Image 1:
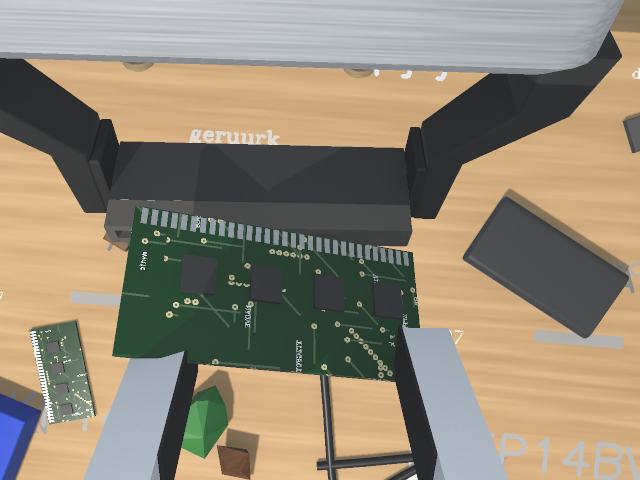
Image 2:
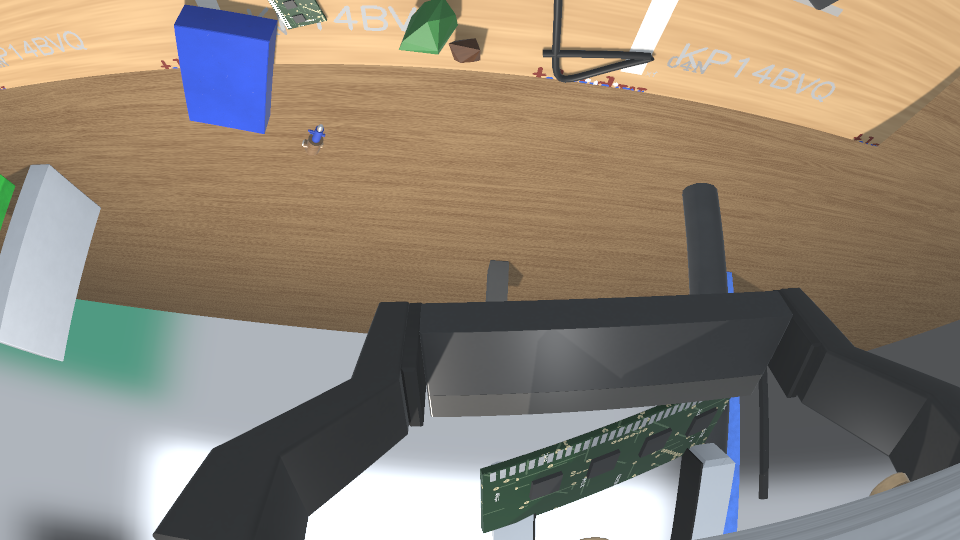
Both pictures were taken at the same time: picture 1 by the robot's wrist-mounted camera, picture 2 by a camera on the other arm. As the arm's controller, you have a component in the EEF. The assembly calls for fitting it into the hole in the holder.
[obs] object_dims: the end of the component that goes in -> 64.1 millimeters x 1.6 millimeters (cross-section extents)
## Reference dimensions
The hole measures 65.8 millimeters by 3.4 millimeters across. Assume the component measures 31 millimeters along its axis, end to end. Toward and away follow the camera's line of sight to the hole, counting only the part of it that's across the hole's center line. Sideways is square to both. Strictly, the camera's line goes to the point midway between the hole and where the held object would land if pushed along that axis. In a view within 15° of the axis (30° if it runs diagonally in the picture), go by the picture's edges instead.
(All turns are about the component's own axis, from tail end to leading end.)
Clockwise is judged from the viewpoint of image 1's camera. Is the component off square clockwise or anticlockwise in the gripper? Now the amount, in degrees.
clockwise, 18°

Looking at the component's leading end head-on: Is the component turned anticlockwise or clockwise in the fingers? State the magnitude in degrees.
anticlockwise, 18°

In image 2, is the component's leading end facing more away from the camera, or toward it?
toward

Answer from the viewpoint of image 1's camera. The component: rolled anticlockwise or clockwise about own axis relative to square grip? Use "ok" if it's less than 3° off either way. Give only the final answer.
clockwise
